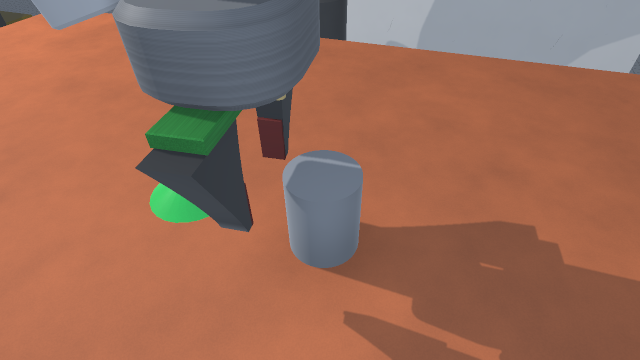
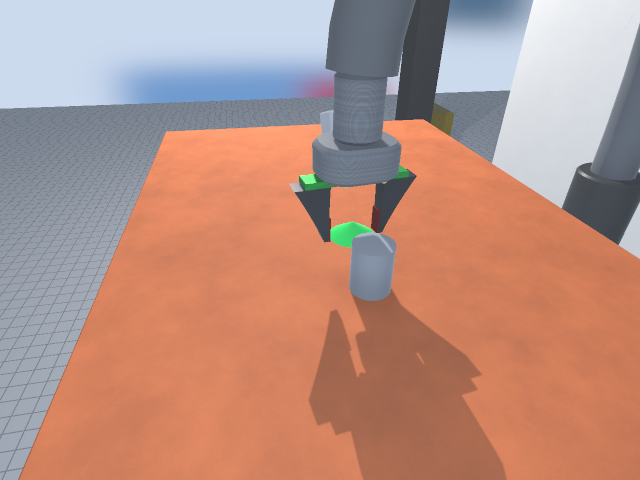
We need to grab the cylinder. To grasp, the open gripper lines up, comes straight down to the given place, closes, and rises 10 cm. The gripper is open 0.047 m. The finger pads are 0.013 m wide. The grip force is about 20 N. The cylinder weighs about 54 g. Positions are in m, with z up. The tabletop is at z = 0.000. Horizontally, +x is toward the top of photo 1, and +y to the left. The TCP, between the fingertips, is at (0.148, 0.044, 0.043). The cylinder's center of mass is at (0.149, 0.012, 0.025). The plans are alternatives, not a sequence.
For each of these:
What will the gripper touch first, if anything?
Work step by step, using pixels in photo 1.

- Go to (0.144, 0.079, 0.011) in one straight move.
Path of the gripper's tip: (258, 187) to (201, 235)
Height above the table: 0.043 m to 0.011 m
Nothing is in the way.
Answer: Nothing

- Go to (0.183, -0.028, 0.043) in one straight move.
Path of the gripper's tip: (258, 187) to (392, 143)
Height above the table: 0.043 m to 0.043 m
After 0.022 m, a finger hits the cylinder at (297, 197).
Answer: The cylinder
